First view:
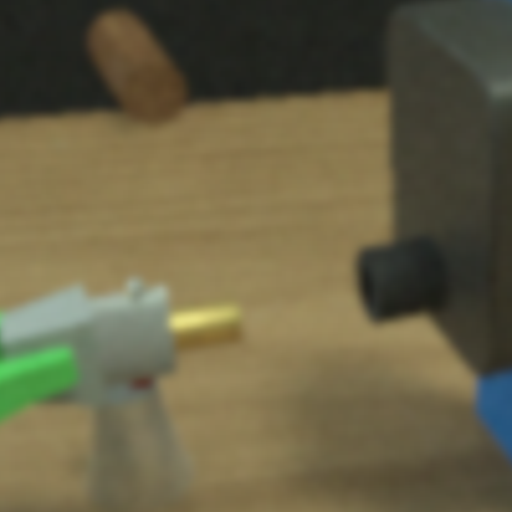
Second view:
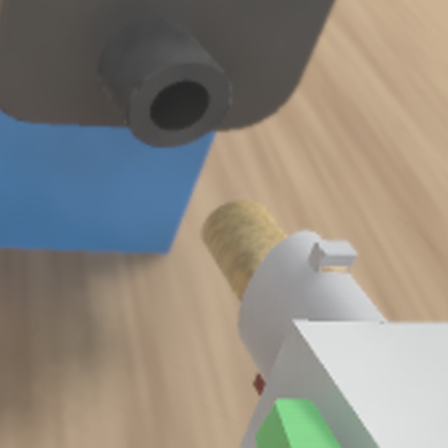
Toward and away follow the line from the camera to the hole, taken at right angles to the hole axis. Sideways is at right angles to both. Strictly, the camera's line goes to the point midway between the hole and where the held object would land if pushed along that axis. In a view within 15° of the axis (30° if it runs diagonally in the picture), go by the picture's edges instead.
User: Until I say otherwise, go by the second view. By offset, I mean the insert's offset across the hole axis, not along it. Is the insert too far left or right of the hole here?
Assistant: left

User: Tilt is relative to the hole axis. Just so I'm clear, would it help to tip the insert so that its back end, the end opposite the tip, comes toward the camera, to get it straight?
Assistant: No

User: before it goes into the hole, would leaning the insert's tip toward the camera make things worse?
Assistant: no

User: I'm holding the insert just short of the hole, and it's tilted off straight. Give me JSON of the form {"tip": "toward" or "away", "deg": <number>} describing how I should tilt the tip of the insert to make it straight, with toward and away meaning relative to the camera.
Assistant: {"tip": "toward", "deg": 2}
